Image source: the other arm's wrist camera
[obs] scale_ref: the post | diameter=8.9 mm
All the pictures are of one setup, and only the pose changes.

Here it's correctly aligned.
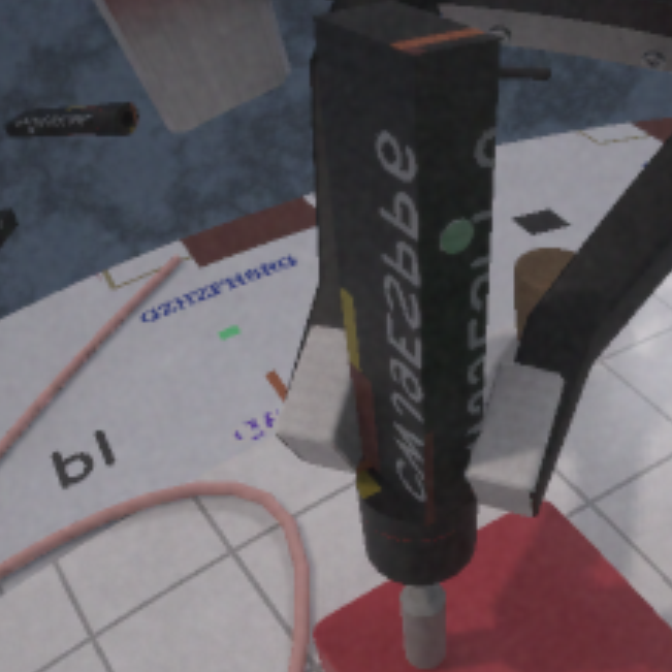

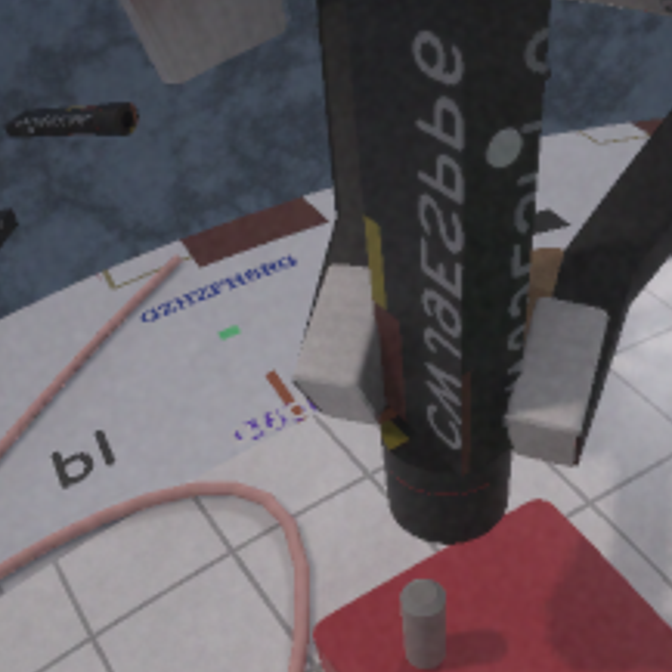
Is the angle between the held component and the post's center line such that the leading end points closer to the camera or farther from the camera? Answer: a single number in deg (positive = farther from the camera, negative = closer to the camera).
+2
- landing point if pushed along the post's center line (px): (448, 593)

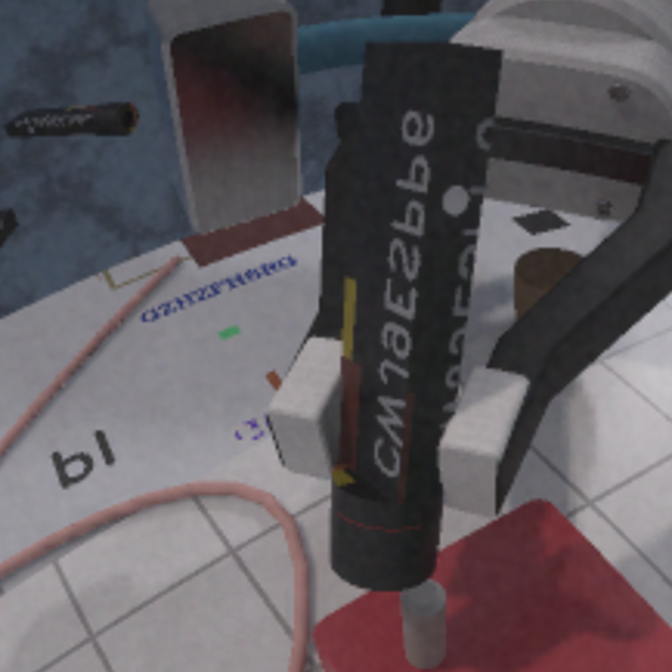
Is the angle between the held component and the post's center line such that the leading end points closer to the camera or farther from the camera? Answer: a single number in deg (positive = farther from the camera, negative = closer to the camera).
-20
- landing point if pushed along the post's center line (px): (386, 592)
